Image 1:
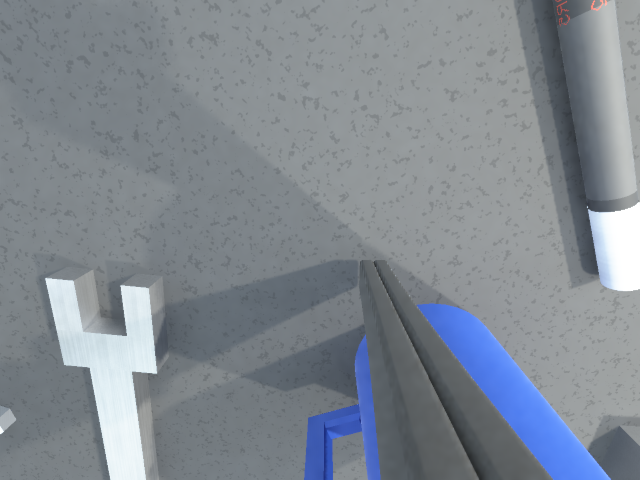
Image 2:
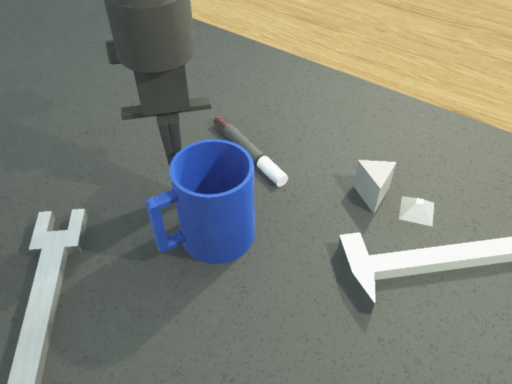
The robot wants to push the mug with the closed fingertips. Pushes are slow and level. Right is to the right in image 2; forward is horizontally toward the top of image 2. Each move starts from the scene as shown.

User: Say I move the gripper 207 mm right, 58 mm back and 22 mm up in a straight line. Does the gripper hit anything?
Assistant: Yes

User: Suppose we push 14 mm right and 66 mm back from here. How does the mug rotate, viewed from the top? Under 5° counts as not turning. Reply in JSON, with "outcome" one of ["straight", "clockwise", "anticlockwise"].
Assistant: {"outcome": "anticlockwise"}

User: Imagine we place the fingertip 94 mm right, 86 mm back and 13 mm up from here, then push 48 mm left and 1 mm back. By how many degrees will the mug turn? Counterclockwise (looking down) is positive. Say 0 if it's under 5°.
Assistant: -28

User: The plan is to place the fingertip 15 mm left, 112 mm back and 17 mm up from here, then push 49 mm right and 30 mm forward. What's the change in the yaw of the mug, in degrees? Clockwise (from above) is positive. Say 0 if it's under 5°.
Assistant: -6

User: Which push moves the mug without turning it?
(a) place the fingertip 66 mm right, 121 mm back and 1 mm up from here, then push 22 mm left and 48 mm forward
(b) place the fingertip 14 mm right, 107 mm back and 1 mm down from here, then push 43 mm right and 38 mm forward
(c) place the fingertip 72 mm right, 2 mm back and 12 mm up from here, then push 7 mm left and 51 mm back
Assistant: (a)

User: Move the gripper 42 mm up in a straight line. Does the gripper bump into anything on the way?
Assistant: No.

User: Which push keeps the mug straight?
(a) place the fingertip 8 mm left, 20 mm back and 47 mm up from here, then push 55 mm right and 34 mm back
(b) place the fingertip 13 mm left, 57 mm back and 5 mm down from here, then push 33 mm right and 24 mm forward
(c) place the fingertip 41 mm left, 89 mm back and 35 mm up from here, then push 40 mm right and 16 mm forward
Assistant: (c)

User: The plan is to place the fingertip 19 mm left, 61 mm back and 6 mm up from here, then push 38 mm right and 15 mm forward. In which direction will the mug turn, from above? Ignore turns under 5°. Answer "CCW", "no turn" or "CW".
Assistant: CW

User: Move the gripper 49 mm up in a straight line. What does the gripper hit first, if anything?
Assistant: Nothing

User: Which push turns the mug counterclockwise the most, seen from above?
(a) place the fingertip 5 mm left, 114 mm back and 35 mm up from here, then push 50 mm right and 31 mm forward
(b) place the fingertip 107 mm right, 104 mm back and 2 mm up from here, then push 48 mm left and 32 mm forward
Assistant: (a)
